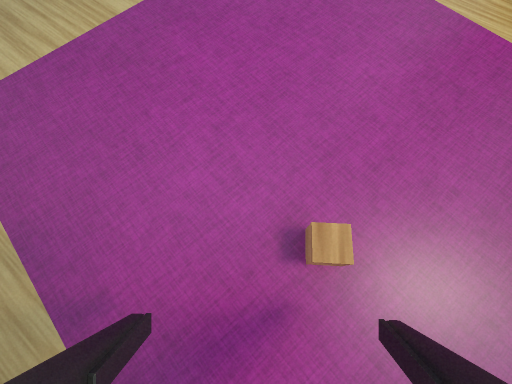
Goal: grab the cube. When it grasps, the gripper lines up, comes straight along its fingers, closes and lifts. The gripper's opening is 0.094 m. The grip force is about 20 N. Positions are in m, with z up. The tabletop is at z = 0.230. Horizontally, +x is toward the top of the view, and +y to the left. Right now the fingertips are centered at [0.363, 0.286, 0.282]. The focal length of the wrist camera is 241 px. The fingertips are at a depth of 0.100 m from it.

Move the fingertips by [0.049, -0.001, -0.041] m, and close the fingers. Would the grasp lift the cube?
No.

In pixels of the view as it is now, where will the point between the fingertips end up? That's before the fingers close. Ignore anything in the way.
[264, 228]
